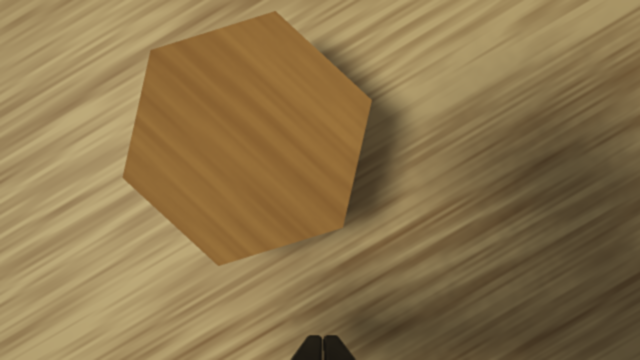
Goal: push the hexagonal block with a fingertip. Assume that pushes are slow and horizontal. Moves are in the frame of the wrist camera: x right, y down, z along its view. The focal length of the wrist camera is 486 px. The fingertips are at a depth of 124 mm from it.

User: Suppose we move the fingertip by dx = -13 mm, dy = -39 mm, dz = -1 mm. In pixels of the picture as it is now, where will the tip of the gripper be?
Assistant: [273, 202]

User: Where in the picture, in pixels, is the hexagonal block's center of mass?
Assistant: [256, 143]

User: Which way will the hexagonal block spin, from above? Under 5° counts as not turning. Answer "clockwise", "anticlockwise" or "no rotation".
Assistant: no rotation

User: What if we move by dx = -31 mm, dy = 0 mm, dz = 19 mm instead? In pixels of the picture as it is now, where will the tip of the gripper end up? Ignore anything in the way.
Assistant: [216, 331]

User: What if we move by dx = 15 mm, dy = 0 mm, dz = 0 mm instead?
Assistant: [383, 355]

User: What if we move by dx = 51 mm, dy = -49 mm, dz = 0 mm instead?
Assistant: [522, 161]
